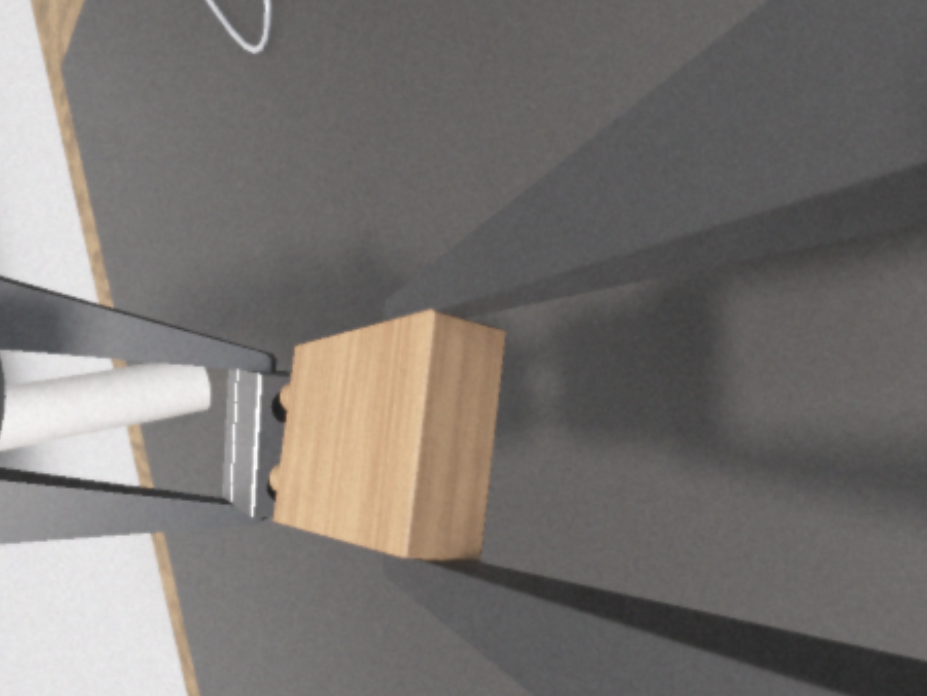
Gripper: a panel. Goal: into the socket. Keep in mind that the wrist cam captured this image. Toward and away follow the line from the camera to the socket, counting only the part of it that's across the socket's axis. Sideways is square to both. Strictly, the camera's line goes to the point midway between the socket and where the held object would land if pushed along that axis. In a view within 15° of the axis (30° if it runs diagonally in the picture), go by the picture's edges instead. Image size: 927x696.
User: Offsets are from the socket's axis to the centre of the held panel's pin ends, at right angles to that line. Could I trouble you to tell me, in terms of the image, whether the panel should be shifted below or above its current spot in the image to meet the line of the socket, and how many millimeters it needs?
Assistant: Below, 2 mm

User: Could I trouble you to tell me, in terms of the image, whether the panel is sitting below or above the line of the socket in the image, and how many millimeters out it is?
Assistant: Above, 2 mm

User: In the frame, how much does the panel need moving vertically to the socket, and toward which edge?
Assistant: 2 mm, toward the bottom edge

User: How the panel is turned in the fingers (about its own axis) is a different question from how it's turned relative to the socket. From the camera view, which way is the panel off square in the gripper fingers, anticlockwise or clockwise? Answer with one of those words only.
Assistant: clockwise

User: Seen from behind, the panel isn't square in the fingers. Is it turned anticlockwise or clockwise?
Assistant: clockwise

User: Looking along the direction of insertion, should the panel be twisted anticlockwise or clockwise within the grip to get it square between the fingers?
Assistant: anticlockwise

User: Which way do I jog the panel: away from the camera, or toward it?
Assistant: away

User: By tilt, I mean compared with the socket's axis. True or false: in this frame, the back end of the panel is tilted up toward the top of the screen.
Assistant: True

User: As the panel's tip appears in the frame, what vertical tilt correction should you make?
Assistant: Tip tilted up

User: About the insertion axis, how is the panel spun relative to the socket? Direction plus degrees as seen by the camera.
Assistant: CW 7°

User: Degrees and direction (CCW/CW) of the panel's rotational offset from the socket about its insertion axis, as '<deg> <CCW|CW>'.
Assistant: 7 CW
